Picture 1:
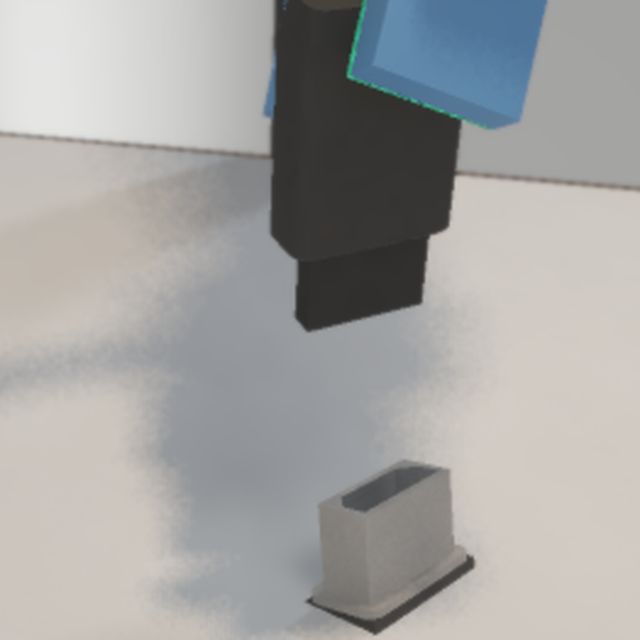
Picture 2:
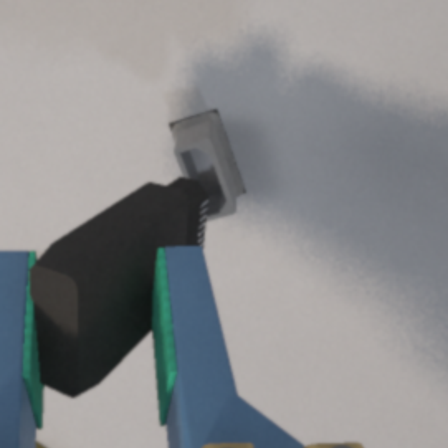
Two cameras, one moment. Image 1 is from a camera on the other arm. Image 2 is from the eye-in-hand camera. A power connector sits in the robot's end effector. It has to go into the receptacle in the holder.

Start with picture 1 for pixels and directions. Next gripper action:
Tilt the power connector's rear end 7° left and 20° to the far side, pivoting on its tip. Turn it 23° counterclockwise, as seen from its rear end. Move the power connector 3.0 mm right and 3.4 mm to the far side. Then slide it straight in.
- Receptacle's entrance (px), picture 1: [385, 486]
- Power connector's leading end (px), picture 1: [354, 307]
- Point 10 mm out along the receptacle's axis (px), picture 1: [382, 428]
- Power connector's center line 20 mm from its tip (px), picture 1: [363, 193]
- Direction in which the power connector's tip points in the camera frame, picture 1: [-0.09, 0.85, 0.52]
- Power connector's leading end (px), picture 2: [191, 221]
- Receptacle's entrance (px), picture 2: [205, 182]
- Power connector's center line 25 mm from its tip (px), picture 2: [135, 267]
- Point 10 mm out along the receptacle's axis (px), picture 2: [203, 198]
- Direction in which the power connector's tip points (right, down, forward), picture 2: [0.54, -0.39, 0.75]
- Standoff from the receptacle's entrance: 31.0 mm
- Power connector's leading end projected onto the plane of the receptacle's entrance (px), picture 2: [200, 167]
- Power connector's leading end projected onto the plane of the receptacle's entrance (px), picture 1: [367, 495]
